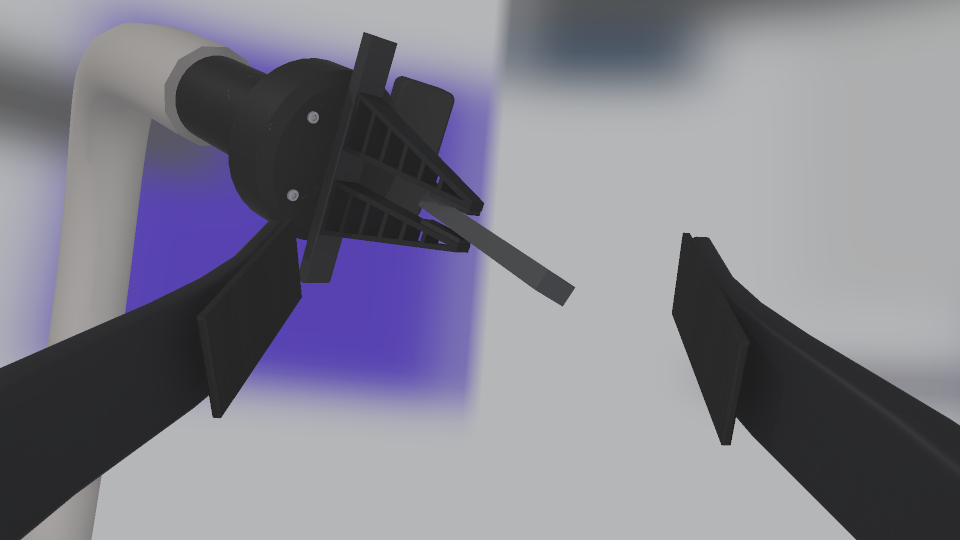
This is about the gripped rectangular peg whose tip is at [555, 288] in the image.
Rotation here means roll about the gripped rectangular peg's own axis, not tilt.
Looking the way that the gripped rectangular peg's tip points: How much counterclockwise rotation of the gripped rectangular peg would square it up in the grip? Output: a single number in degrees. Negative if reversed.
-18
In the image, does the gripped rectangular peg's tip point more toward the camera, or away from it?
toward
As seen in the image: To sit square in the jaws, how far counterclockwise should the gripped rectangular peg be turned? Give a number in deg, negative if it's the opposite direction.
18
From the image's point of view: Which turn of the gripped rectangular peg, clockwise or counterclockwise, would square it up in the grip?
counterclockwise
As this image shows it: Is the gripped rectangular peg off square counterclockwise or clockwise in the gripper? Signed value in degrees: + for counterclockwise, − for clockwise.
-18
